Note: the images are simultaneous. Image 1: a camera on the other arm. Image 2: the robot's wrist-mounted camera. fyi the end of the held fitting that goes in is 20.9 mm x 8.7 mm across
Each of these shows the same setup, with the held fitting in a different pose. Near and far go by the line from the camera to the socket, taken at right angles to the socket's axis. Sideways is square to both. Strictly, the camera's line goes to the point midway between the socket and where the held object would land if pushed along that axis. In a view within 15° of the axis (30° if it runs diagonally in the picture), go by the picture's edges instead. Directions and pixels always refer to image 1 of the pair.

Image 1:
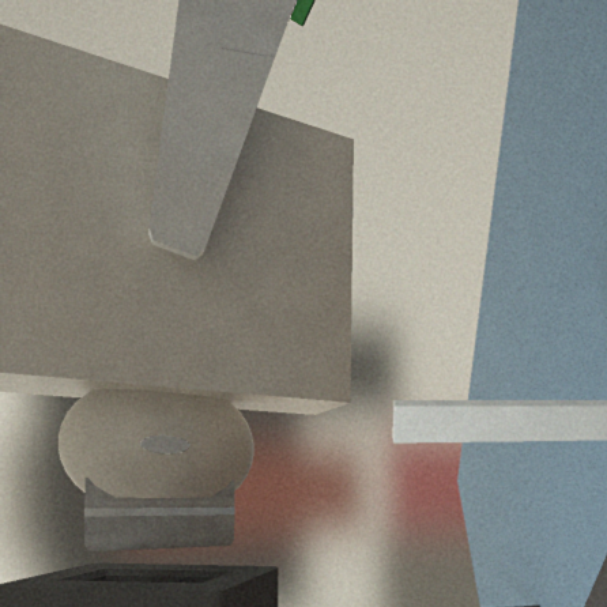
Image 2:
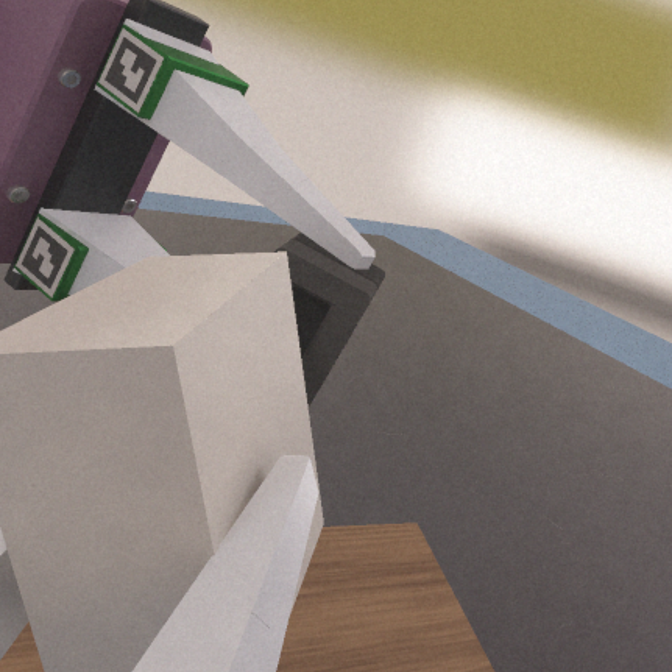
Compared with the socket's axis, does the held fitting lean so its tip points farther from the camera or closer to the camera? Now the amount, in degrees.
1 deg closer

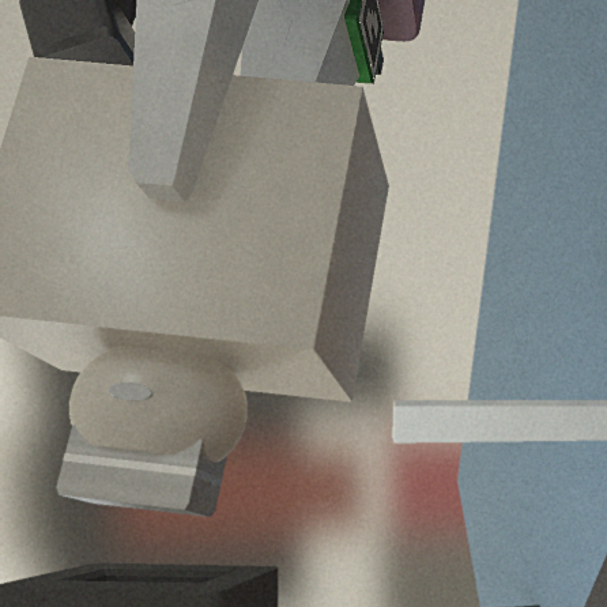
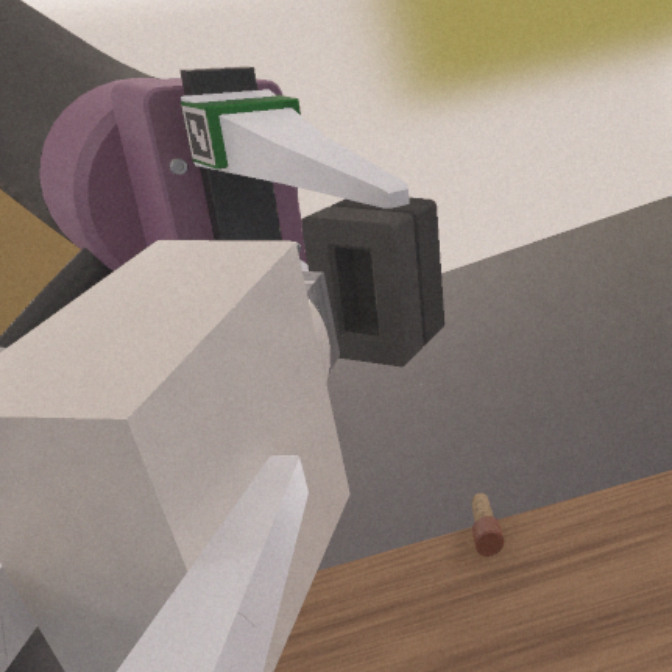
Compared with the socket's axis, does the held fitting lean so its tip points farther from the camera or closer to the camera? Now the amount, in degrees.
8 deg closer
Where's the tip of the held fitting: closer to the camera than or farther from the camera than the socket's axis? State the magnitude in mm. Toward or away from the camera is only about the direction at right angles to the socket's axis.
2.7 mm closer
